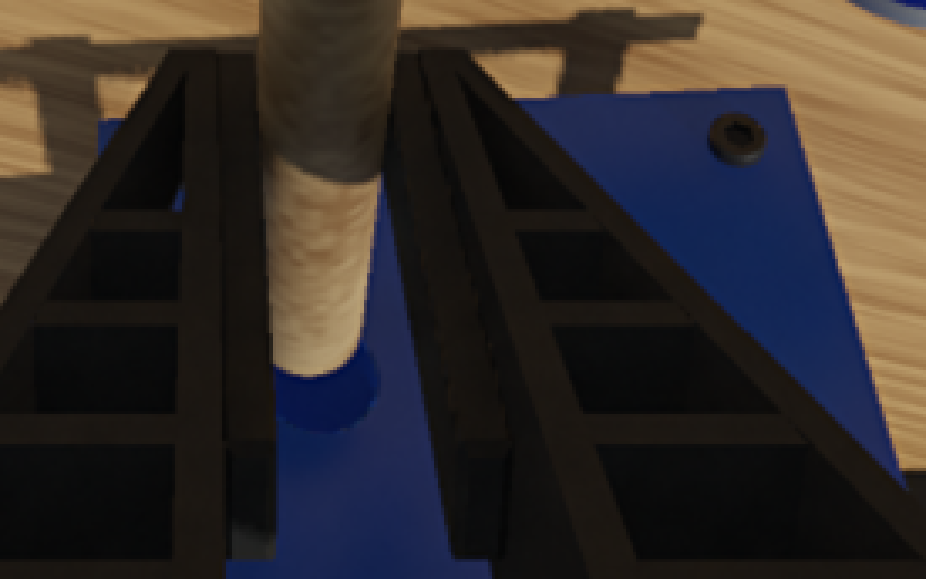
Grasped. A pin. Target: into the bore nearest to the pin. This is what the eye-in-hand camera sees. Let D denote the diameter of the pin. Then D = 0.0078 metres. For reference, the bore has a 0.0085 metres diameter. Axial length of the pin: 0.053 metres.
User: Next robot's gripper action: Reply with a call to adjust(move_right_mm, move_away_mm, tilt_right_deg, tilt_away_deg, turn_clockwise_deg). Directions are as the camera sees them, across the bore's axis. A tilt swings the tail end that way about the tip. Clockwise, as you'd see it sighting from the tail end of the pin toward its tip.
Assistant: adjust(1.2, 0.3, -1, 1, 0)

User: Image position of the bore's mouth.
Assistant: (321, 377)

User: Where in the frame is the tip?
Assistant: (306, 323)

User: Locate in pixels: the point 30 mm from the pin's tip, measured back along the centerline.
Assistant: (322, 101)

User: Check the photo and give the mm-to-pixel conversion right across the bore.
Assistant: 13.1

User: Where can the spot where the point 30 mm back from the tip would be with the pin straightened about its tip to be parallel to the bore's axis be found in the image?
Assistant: (313, 94)

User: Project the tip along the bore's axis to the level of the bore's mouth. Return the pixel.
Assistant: (305, 381)
